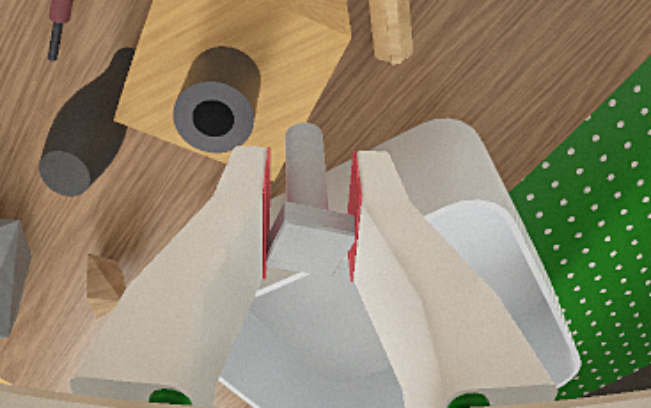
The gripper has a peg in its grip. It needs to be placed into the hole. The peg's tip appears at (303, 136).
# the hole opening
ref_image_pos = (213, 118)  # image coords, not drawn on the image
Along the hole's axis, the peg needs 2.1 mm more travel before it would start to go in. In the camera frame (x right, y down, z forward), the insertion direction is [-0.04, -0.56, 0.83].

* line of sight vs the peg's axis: 42.6 deg
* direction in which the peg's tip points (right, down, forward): [-0.08, -0.70, 0.71]

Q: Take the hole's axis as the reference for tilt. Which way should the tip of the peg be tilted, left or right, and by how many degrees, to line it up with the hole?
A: Right, 4.6 degrees

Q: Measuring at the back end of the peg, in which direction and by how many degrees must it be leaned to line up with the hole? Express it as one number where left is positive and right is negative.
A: +4.6°
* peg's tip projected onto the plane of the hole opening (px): (303, 132)
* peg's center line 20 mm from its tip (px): (306, 197)

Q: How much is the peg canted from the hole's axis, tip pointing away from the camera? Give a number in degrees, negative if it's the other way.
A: -9.9

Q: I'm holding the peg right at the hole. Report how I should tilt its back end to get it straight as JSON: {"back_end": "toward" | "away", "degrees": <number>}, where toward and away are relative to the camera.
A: {"back_end": "toward", "degrees": 9.9}
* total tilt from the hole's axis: 10.9 deg
